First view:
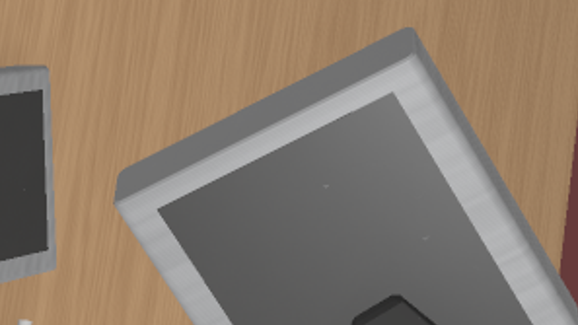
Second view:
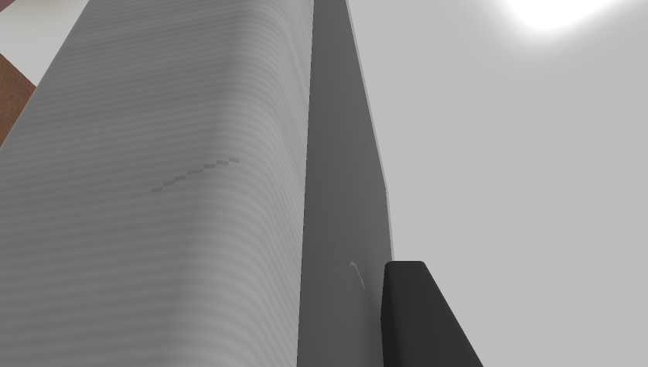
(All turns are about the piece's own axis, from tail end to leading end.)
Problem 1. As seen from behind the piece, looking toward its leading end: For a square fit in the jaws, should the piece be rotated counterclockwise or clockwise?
Clockwise
